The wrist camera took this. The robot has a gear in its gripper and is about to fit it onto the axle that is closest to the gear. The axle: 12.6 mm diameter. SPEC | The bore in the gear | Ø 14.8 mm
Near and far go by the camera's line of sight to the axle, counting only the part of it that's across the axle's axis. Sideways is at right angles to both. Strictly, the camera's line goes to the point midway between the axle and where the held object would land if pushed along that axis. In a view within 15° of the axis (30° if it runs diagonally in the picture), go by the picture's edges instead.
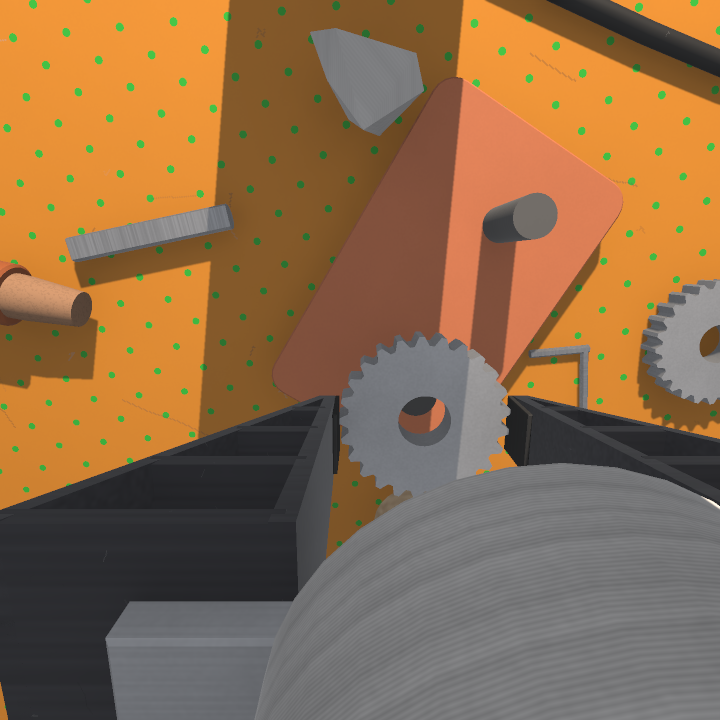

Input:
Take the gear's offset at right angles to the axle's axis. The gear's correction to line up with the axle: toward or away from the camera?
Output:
Toward

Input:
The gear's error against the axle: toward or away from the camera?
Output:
Away
